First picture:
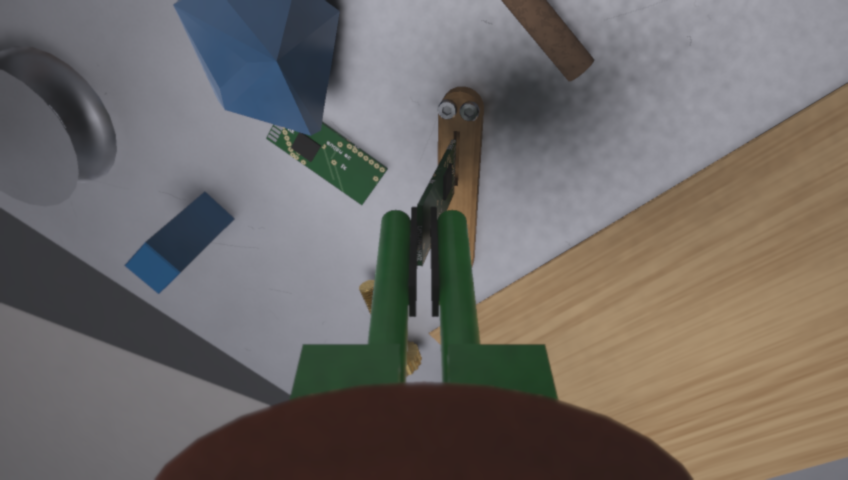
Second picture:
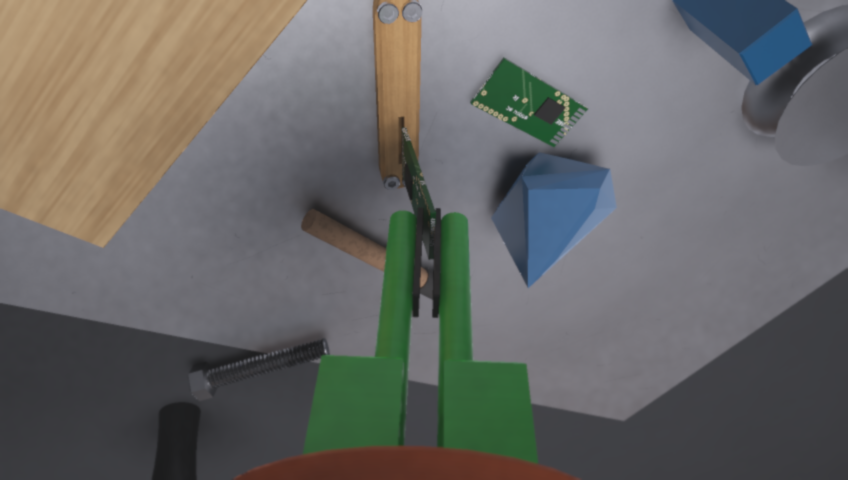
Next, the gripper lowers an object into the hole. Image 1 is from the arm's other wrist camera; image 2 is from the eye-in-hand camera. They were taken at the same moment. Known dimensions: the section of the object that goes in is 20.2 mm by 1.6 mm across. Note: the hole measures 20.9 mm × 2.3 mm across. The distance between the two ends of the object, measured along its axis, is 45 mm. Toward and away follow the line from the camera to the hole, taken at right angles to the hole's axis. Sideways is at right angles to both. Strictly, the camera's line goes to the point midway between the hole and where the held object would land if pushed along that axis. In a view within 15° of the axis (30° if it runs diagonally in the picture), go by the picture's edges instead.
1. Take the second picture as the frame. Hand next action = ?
It's lined up and straight, so guide it straight in.
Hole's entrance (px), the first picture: (455, 159)
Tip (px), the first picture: (453, 167)
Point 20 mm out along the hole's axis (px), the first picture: (443, 185)
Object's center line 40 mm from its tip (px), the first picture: (423, 228)
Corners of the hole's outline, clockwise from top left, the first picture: (453, 130), (460, 131), (458, 186), (451, 185)
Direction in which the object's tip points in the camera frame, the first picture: [0.25, -0.54, 0.81]
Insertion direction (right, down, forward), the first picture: [0.24, -0.54, 0.81]
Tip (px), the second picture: (403, 151)
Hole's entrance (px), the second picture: (401, 141)
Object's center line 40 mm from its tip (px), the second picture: (428, 226)
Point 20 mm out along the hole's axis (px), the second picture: (412, 174)
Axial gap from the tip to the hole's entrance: 0.61 cm
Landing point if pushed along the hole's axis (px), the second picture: (400, 141)
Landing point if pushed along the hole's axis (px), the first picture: (456, 159)
